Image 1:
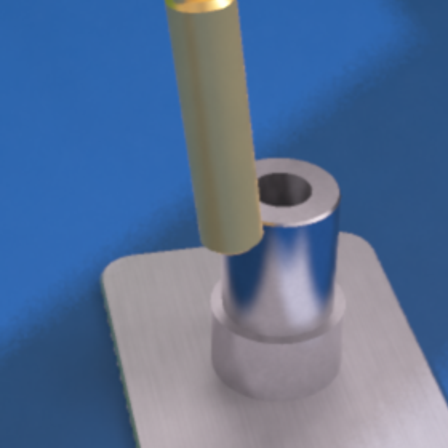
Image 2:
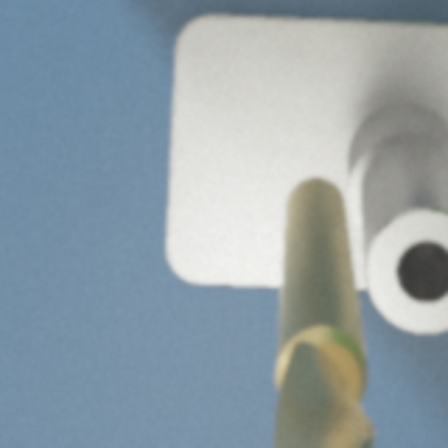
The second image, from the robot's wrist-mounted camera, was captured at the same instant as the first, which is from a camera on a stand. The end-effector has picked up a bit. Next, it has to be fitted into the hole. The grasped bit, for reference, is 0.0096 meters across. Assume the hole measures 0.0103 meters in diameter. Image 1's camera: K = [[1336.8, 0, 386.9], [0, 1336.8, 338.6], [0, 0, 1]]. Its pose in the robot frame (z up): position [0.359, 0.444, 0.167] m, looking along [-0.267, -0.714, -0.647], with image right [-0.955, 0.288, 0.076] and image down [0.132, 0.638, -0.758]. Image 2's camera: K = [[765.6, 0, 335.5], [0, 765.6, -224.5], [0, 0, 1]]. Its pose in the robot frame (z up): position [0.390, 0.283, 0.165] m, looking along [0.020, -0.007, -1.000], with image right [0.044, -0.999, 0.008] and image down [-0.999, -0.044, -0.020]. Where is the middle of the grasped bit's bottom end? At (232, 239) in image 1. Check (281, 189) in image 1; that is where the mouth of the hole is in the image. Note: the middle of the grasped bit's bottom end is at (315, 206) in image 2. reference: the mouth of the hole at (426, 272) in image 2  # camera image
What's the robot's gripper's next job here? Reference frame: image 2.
Tilt the bit's rear end 3° left and 6° away from the camera, pivoting on its leading end. Shift the bit 16.6 mm right and 14.6 mm away from the camera. Then guide it straight in.
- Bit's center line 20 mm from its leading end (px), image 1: (217, 126)
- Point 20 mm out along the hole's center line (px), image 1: (284, 84)
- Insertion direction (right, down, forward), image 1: [-0.08, 0.76, 0.65]
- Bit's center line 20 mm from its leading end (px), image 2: (318, 274)
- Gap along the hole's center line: 4.7 mm
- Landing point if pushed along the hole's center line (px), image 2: (315, 190)
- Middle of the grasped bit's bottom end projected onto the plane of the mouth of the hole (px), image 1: (232, 264)
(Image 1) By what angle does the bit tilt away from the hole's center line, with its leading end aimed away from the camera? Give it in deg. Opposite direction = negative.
-1
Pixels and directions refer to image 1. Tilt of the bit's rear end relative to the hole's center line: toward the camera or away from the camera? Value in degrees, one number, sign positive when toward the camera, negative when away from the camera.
-1
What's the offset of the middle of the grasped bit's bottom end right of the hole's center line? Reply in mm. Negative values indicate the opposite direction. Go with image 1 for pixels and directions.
-7.7
